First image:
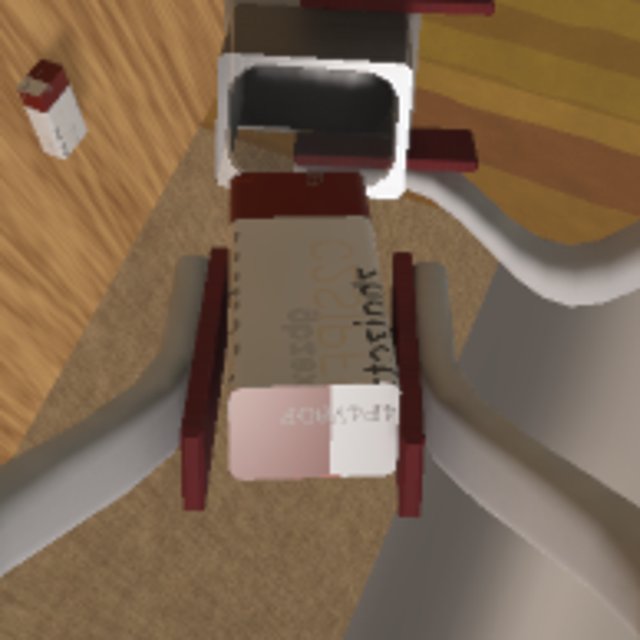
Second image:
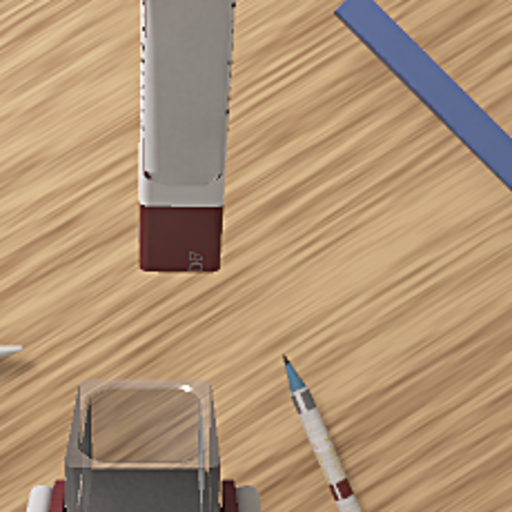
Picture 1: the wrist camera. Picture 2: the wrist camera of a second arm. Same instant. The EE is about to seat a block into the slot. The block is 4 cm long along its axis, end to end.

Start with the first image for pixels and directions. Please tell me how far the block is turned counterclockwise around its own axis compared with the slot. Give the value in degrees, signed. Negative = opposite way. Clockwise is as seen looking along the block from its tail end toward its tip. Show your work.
Across its tip, its midline runs from (229, 213) to (363, 210)
Matched to the slot, that would run from (229, 211) to (363, 211)
So it's rolled about 2° counterclockwise
Final answer: 2

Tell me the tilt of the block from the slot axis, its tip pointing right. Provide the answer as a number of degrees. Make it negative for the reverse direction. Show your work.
Tip at (296, 211)
30 mm back along its center line: (309, 367)
If it were straight, that would be at (276, 371)
The difference has a component of 32.3 px right
At about 9.23 px/mm, that's 32.3 / 9.23 = 3.5 mm
Its tail end leans asin(3.5 / 30) = 7° that way, so its tip points left
Final answer: -7

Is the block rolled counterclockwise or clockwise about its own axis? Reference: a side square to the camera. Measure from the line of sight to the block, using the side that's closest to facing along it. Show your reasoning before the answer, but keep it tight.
Across its tip, its midline runs from (229, 213) to (363, 210)
Square to the camera, that would run from (229, 217) to (363, 205)
So it's rolled about 4° clockwise
Final answer: Clockwise

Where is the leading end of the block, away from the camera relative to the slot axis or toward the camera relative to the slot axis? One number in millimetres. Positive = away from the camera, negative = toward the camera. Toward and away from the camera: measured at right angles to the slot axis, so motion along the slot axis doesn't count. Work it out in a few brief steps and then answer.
The first image: tip at (296, 211), slot at (312, 127)
The second image: tip at (177, 247), slot at (143, 419)
Let g be the gap along the axis, d the offset away from the first image's camera, and s the offset to the right in the first image
s ≈ -0.7 mm
In the first image it looks 10.9 mm out along the axis: 0.52 g + 0.86 d = 10.9
In the second image it looks 26.1 mm out along the axis: 0.87 g + 0.04 d - 0.48 s = 26.1
Solving: g = 29.9 mm, d = -5.4 mm
Final answer: -5.4

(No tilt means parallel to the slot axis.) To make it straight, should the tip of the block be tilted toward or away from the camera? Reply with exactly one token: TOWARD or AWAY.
TOWARD

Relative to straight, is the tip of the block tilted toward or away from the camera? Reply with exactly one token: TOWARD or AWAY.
AWAY

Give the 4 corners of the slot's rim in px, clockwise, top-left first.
(231, 66), (397, 76), (389, 187), (229, 176)

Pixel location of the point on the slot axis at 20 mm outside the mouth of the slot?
(302, 203)

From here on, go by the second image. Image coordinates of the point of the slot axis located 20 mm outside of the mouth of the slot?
(143, 306)

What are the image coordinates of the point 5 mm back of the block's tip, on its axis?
(178, 217)

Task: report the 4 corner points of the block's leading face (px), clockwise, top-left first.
(138, 224), (211, 225), (221, 272), (138, 272)

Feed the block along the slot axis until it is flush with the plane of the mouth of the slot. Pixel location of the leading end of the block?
(176, 418)

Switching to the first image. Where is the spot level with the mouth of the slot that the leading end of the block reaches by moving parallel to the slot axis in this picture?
(311, 96)
